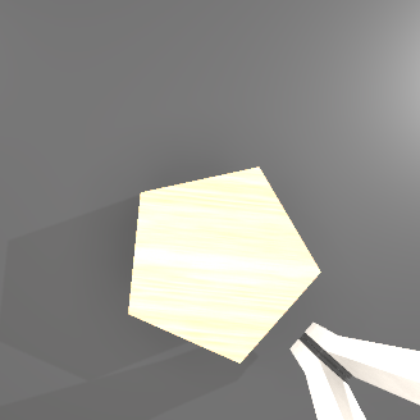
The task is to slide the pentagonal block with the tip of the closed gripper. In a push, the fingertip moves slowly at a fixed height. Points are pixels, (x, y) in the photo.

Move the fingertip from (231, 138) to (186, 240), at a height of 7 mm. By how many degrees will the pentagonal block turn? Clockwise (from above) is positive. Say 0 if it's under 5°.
-21
